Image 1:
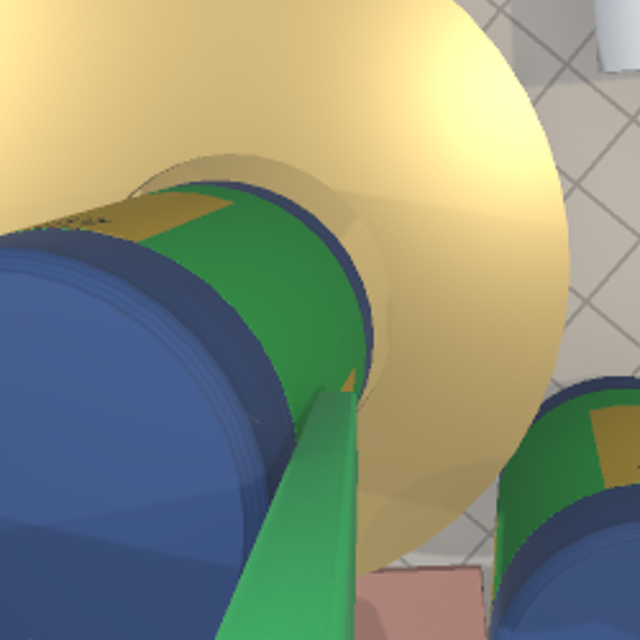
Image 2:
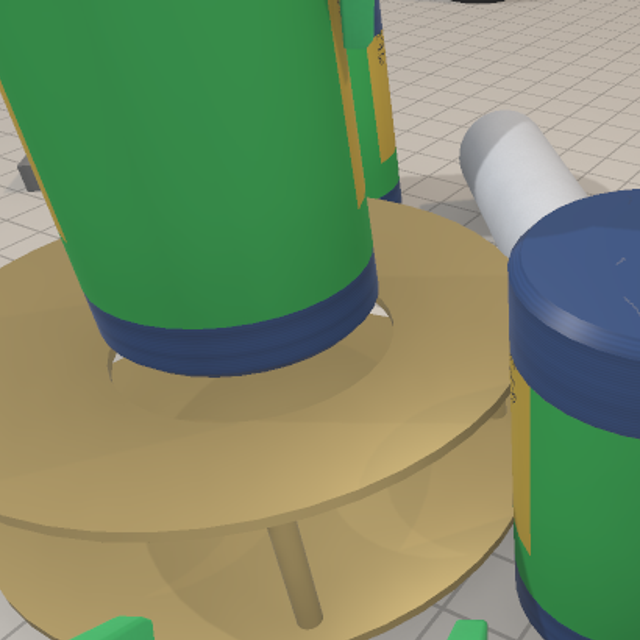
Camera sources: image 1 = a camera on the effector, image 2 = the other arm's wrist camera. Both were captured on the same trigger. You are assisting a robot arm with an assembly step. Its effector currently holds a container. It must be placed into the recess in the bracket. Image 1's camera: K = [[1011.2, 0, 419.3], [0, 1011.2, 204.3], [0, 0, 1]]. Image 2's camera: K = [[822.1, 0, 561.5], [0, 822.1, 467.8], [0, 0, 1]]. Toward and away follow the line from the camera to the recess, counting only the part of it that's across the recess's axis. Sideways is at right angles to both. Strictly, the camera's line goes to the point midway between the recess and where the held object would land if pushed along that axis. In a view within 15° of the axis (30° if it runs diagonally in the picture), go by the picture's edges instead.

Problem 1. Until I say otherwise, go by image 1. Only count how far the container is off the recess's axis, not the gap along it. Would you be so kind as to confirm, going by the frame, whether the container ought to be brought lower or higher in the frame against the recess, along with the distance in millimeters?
Higher, 2 mm

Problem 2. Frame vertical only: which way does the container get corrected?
Toward the top

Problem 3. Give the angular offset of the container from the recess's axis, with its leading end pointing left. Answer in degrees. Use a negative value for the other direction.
0

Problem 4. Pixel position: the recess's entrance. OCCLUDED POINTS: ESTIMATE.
(236, 311)

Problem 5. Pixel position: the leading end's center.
(223, 331)

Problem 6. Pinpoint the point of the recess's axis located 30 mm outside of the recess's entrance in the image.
(179, 355)

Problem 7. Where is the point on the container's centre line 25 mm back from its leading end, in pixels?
(173, 372)

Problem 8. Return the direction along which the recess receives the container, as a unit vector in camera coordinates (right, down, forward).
[0.10, -0.11, 0.99]

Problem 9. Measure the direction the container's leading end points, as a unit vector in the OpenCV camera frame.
[0.10, -0.11, 0.99]

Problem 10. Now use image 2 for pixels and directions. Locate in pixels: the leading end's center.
(245, 305)

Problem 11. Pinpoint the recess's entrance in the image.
(255, 336)

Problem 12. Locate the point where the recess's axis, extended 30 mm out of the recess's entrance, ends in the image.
(217, 194)

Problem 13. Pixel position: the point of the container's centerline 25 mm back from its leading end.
(212, 180)

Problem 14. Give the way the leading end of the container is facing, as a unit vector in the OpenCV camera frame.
[-0.03, 0.74, 0.67]

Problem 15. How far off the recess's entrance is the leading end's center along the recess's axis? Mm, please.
8 mm

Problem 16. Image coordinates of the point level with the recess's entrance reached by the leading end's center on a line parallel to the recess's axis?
(255, 341)

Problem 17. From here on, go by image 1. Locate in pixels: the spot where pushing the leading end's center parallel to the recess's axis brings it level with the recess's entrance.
(237, 320)

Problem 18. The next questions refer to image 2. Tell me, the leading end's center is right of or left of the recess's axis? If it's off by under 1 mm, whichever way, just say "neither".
neither
